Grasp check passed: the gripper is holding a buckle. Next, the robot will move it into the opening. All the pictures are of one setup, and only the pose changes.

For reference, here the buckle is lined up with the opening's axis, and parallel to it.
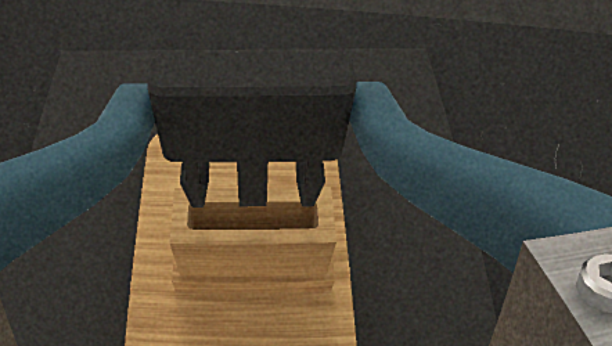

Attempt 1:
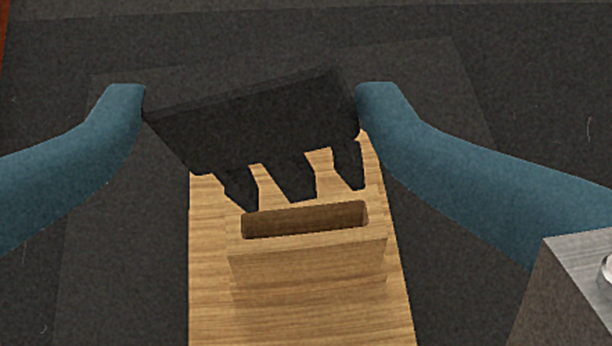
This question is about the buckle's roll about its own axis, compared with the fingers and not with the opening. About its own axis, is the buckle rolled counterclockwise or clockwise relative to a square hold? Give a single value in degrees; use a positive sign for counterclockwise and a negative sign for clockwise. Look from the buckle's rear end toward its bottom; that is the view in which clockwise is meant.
0
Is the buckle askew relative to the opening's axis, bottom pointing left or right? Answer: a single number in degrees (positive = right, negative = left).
+16
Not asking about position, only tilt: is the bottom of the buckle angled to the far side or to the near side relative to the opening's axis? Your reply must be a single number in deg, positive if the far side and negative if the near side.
0
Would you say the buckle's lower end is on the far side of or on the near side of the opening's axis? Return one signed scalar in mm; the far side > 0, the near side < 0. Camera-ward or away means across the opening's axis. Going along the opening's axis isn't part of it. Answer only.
0.0
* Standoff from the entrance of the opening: 15.1 mm

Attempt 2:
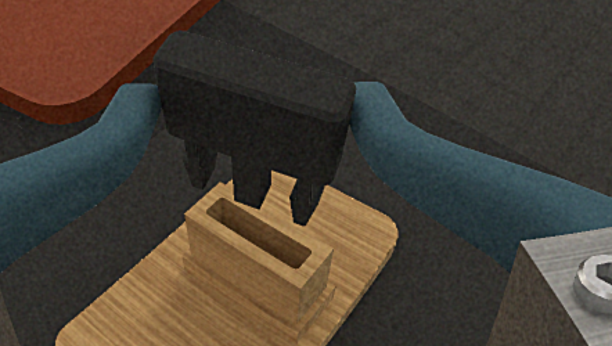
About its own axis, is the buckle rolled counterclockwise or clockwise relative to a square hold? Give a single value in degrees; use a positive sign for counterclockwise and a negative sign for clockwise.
-23
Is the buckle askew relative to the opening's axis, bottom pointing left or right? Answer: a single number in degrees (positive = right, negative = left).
0
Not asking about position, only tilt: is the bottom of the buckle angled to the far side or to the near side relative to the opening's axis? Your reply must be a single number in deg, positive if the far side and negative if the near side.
+10
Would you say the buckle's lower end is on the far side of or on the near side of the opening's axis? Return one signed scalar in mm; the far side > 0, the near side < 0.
-7.8
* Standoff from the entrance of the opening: 25.0 mm

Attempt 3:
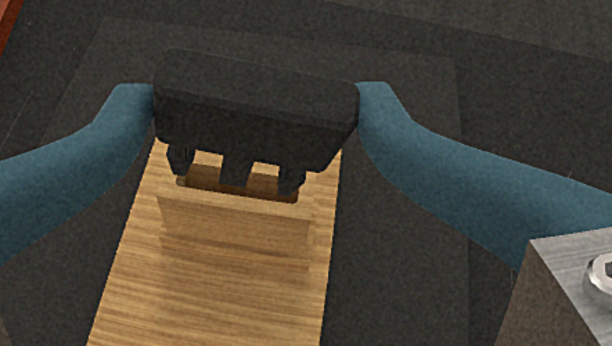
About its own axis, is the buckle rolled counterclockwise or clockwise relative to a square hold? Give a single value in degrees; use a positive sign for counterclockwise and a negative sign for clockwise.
-9
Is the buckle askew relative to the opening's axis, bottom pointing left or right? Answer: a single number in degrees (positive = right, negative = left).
-7
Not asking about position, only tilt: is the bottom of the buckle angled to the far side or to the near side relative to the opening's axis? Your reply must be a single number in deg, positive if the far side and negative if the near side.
+12
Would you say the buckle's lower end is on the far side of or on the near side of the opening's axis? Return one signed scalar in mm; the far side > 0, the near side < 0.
-4.4
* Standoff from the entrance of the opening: 11.9 mm

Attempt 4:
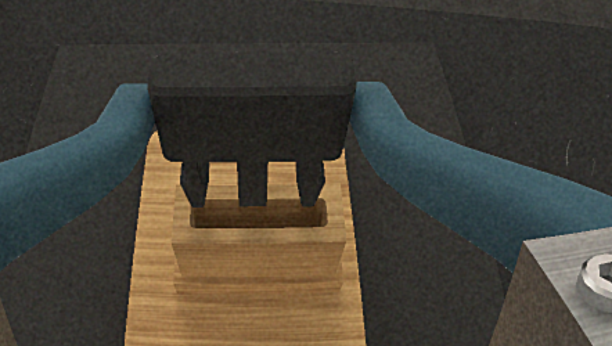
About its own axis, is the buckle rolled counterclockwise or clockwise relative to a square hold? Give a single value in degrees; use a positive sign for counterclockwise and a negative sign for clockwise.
0
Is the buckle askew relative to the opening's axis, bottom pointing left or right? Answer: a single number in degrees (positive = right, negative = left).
0
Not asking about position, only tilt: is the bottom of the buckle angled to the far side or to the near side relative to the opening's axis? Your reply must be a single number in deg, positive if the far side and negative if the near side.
0
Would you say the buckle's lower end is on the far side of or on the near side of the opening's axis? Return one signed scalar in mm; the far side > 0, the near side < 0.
+2.5
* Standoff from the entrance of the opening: 4.3 mm

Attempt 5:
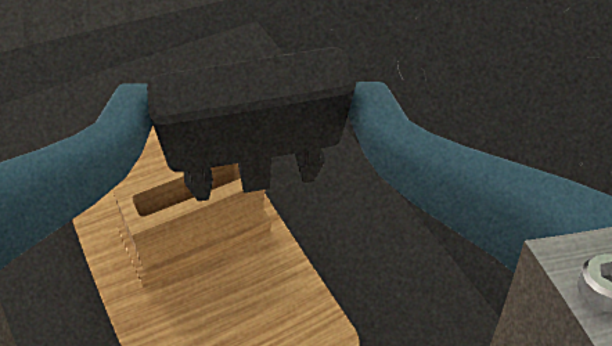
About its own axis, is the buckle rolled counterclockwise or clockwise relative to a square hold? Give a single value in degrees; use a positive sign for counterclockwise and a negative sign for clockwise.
+10
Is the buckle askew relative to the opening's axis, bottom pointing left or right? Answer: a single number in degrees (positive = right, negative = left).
+3
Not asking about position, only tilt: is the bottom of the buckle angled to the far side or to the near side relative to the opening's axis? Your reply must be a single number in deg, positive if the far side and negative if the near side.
+11
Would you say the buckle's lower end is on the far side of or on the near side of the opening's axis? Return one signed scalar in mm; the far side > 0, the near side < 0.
-11.6
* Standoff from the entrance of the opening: 19.9 mm

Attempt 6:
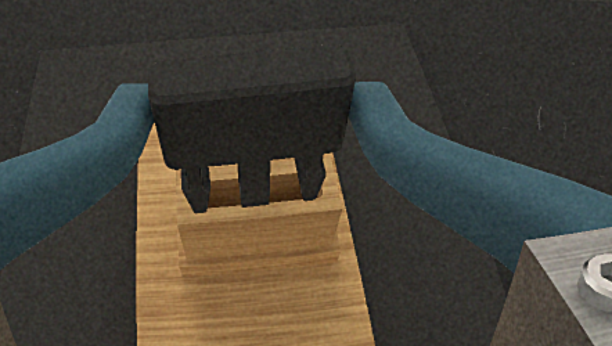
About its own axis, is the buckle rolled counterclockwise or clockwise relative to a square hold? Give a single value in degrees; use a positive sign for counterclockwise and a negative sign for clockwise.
+7
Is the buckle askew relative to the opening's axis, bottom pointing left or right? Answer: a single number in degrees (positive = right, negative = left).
0
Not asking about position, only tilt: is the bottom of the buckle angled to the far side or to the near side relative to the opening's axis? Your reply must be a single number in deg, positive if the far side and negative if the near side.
0
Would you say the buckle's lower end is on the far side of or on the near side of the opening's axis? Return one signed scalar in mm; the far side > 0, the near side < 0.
-5.3
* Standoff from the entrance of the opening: 7.2 mm

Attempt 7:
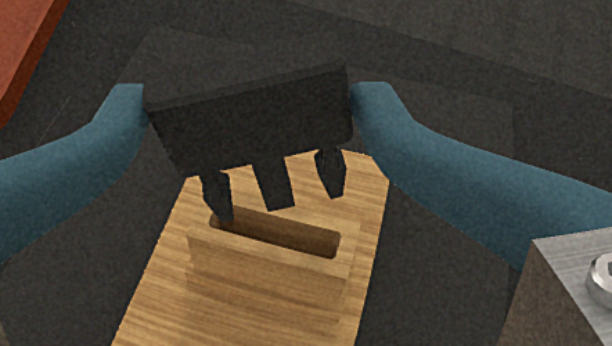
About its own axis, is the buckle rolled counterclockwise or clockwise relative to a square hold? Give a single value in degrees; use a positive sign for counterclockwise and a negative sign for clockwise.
+7
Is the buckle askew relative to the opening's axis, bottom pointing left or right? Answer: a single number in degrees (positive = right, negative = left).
+11
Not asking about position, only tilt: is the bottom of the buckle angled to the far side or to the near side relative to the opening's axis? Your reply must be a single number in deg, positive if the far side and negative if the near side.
-2
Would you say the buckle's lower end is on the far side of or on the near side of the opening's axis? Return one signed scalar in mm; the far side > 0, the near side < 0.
+2.4
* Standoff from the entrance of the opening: 11.4 mm
